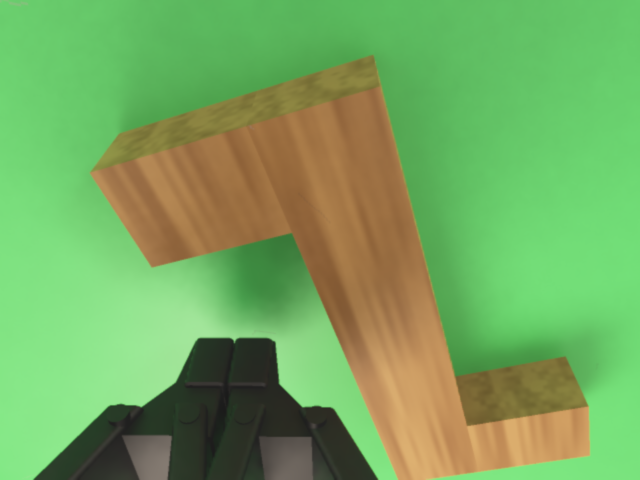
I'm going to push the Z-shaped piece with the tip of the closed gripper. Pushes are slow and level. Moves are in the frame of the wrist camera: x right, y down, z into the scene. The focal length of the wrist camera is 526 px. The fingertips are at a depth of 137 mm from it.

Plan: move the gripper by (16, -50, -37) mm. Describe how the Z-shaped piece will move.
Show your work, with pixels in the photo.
The push goes from (239, 366) to (291, 151).
In the photo, it goes mostly up.
The center of mass is at (389, 318). Projected to the push's height, it's at (391, 331).
The push's line passes left of the center of mass.
Pushing up, left of the center of mass, turns it clockwise.
Answer: It slides, and turns clockwise by about 20° (seen from above).
